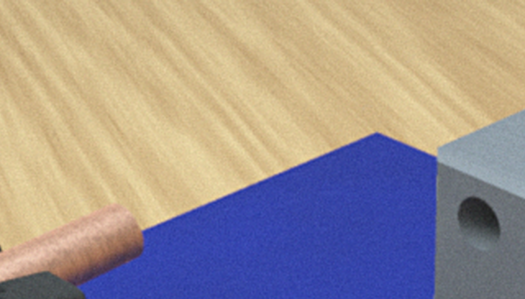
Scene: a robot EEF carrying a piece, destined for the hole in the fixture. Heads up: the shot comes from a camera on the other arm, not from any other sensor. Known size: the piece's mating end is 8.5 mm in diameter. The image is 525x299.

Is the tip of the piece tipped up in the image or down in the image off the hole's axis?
up
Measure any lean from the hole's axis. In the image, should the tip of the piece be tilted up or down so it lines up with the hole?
down
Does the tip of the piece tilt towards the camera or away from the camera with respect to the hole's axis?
away
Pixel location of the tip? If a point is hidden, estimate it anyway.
[124, 230]
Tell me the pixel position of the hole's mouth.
[478, 223]
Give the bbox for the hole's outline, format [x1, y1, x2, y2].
[457, 196, 500, 250]
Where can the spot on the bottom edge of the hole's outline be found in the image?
[490, 249]
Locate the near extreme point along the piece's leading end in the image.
[137, 223]
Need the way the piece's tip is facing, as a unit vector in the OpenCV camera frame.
[0.63, -0.45, 0.64]
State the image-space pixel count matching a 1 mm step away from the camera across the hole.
3.8
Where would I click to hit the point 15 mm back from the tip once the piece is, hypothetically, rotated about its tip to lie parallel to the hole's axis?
[33, 267]
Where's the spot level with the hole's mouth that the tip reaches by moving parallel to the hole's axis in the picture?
[426, 108]
